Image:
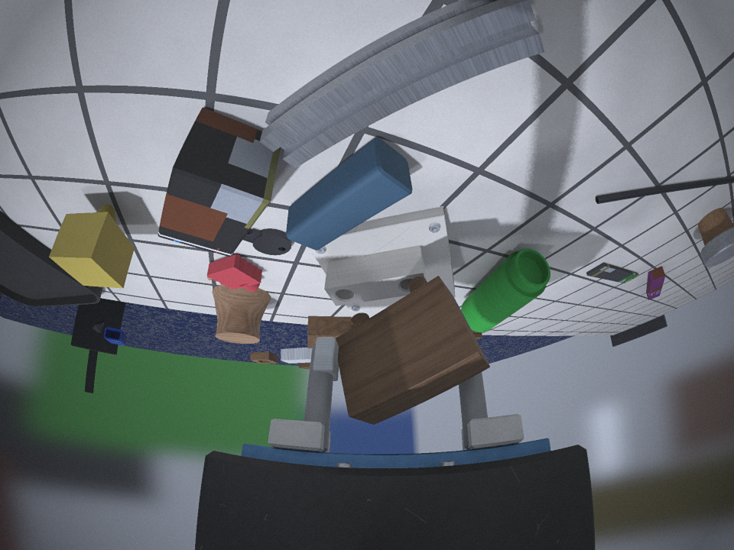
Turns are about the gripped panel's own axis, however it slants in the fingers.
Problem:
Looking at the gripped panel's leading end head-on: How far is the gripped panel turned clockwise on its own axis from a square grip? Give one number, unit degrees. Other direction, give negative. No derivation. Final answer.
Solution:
+29

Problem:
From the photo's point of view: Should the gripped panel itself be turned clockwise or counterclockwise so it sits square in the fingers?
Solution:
Clockwise

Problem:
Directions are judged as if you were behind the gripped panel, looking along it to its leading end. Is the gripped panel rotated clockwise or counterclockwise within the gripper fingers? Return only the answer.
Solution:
Counterclockwise
